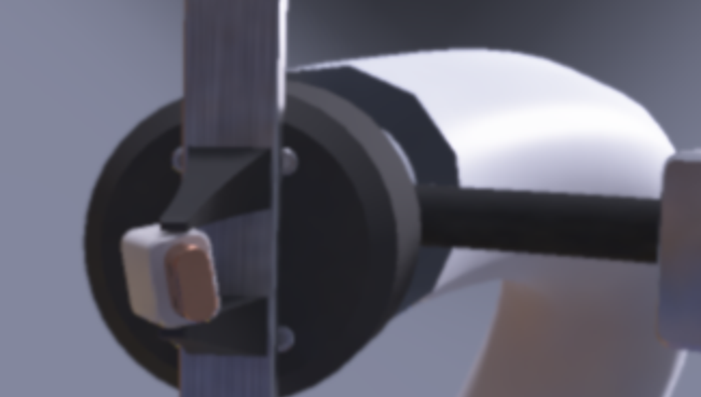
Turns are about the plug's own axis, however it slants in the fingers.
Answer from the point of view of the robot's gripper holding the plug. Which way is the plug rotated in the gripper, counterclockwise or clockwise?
Clockwise
